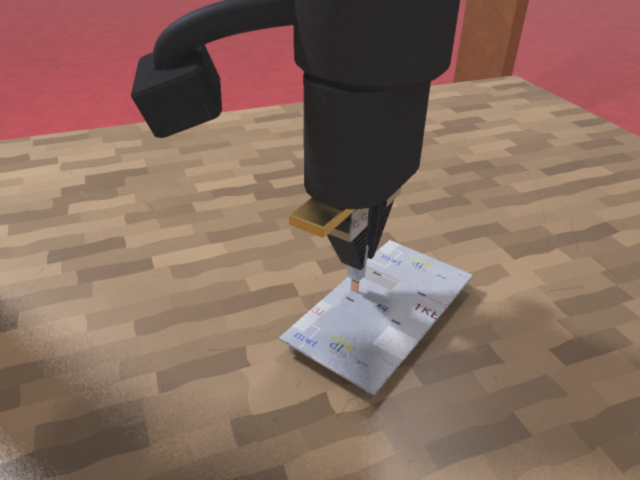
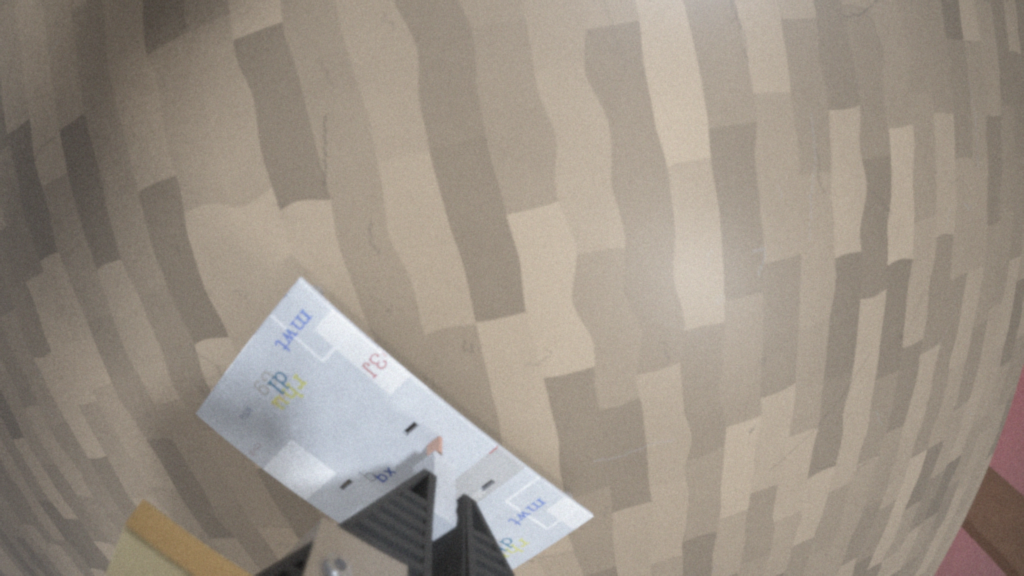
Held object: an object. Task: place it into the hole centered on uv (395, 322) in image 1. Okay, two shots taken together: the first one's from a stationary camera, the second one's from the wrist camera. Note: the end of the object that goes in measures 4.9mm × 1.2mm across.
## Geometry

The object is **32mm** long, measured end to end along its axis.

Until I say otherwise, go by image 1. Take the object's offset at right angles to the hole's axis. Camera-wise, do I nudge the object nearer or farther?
nearer

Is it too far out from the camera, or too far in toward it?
Too far out from the camera, 21.9 mm.

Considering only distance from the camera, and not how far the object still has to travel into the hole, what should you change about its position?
Move it closer to the camera

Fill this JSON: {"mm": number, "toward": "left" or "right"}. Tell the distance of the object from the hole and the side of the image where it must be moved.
{"mm": 25.2, "toward": "right"}

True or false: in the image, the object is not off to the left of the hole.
False

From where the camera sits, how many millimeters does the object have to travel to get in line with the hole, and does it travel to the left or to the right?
25.2 mm, to the right

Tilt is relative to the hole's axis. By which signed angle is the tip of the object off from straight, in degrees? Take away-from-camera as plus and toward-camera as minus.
-2°
